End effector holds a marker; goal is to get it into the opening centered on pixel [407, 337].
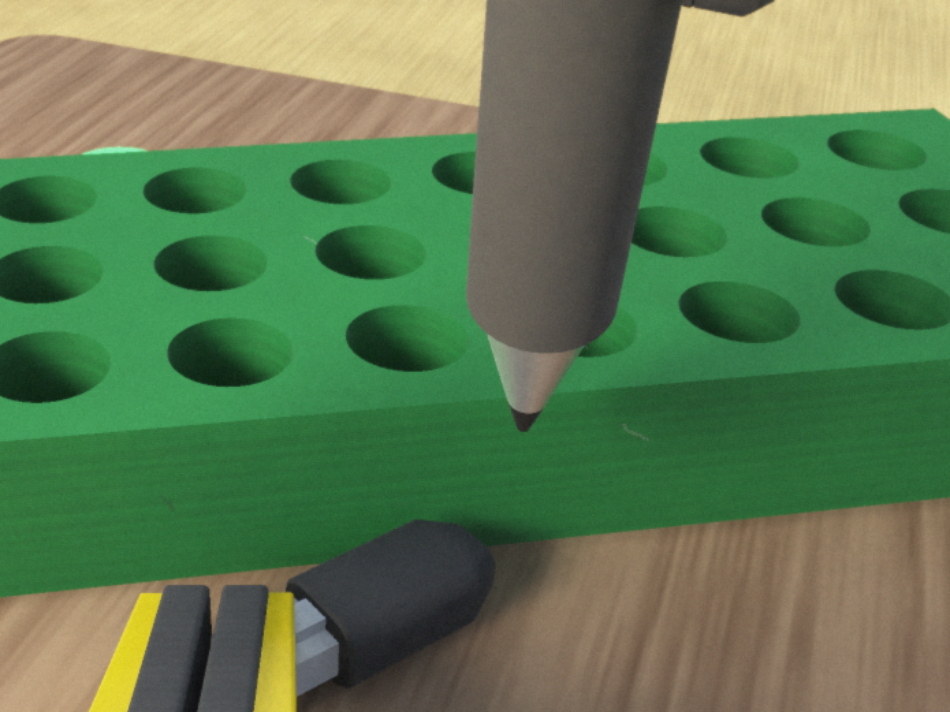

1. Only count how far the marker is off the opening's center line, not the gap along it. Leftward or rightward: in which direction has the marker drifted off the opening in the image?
Rightward
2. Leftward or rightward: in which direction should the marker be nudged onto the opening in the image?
Leftward
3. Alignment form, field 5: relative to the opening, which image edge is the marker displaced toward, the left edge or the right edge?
Right edge
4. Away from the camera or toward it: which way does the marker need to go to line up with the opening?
away
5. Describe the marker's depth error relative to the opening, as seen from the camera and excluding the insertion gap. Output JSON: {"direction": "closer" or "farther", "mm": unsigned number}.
{"direction": "closer", "mm": 30}
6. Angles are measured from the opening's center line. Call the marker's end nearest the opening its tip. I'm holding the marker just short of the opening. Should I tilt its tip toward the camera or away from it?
Toward the camera.
